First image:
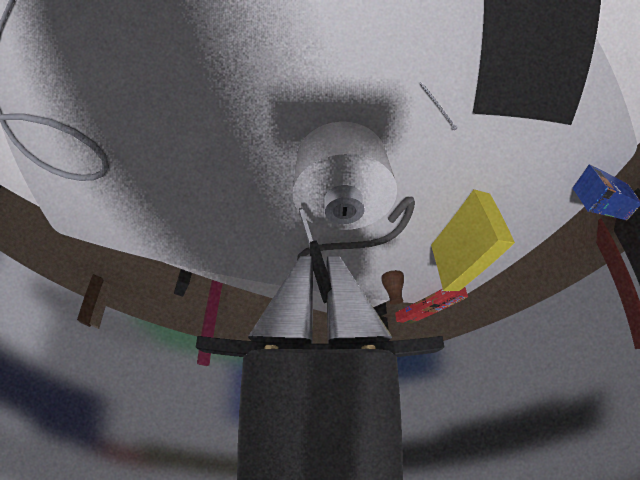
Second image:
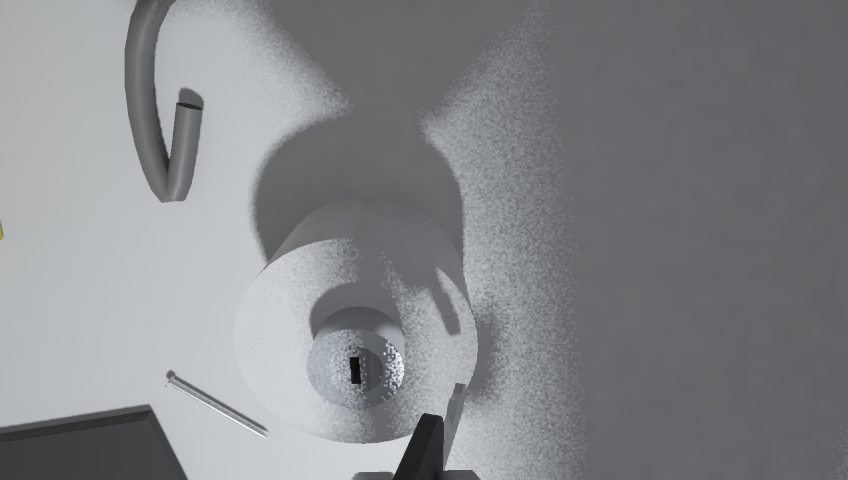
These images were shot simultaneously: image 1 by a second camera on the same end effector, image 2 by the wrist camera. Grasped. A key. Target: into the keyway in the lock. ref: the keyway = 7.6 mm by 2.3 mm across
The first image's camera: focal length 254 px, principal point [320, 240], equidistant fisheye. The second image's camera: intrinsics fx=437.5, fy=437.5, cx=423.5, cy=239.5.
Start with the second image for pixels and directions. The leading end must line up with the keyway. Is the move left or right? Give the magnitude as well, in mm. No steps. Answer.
24.9 mm left
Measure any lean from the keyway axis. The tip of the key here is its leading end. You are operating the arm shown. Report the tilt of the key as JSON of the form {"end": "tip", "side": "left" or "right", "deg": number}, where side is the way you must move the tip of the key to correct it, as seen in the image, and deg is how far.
{"end": "tip", "side": "left", "deg": 17}
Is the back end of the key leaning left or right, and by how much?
Left, 17°
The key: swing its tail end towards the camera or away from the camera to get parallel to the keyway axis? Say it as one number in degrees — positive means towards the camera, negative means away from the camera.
-7
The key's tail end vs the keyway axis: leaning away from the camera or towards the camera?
Towards
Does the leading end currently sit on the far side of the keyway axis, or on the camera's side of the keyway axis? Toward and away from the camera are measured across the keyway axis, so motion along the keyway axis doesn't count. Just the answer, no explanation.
Far side
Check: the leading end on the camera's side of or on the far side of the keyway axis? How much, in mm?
2.9 mm to the far side
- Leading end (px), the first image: [300, 209]
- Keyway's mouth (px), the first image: [344, 211]
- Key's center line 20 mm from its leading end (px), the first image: [309, 240]
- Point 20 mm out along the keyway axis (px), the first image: [347, 240]
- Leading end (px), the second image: [461, 387]
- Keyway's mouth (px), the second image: [355, 370]
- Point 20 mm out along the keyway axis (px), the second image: [341, 437]
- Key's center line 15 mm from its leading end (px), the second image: [448, 428]
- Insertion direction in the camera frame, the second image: [-0.02, -0.36, 0.93]
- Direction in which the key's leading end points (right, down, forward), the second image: [0.27, -0.23, 0.94]
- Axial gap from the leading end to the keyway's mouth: 1.9 mm
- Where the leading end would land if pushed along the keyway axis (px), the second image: [461, 382]
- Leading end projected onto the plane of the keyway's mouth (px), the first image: [300, 206]
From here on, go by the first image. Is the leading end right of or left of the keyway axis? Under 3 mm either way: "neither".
Left
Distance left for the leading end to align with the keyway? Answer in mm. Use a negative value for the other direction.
-24.6
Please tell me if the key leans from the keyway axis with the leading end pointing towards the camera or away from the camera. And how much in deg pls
8 degrees towards
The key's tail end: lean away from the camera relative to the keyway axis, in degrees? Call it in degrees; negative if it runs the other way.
8
